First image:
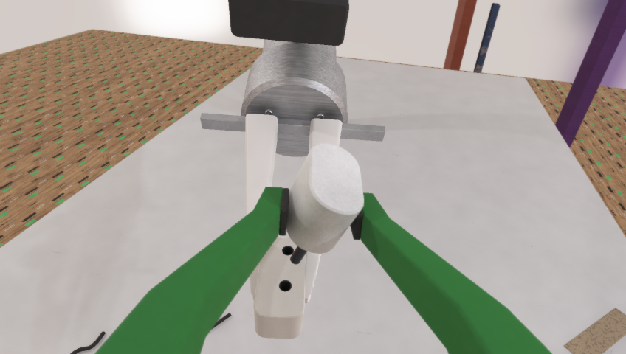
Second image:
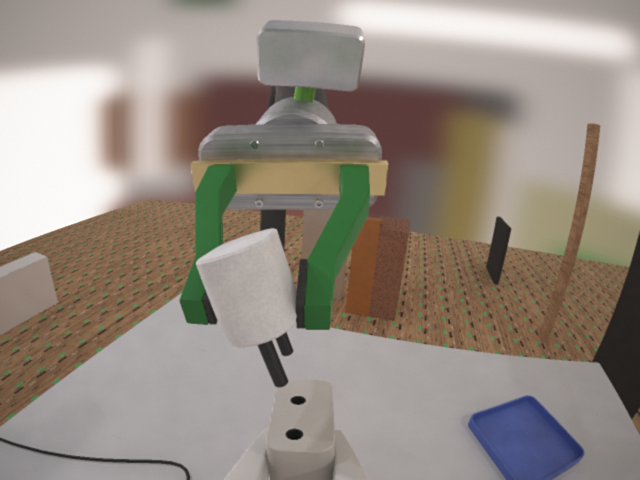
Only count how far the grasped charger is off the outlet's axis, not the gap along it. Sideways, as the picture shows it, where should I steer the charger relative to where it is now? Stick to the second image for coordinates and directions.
Further right

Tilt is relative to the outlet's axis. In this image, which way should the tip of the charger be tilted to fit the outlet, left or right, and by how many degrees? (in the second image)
Left, 17.7 degrees

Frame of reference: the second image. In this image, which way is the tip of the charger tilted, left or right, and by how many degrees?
Right, 17.7 degrees

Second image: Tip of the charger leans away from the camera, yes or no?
No

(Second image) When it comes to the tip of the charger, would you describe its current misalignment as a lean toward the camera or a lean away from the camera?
Toward
